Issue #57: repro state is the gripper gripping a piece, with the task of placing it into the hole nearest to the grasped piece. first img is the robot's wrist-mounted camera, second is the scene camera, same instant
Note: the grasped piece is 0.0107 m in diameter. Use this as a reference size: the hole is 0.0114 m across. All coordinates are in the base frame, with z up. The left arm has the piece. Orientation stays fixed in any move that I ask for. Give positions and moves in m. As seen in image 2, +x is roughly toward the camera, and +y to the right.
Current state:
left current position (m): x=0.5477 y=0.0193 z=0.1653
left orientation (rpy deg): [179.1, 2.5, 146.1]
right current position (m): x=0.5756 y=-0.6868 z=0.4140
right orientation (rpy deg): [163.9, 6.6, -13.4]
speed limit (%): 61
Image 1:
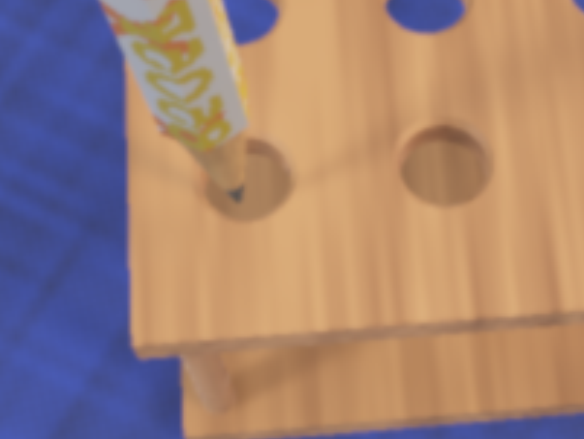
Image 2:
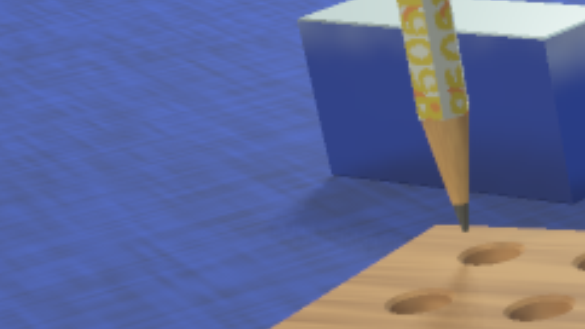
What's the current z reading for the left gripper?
0.1653

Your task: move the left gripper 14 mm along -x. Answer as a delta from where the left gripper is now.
x=-0.0140 y=0.0000 z=0.0000
